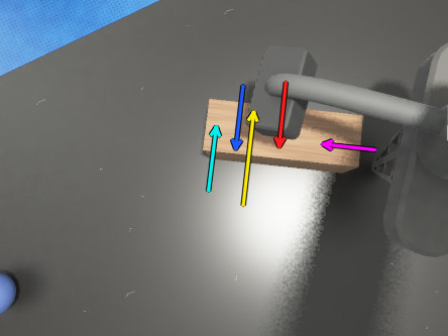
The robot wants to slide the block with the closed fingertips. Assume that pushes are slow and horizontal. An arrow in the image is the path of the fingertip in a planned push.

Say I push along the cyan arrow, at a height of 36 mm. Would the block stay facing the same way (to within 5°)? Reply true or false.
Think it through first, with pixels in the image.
The push goes from (208, 190) to (216, 127).
In the image, it goes mostly up.
The center of mass is at (281, 138).
The push's line passes left of the center of mass.
Pushing up, left of the center of mass, turns it clockwise.
Answer: false
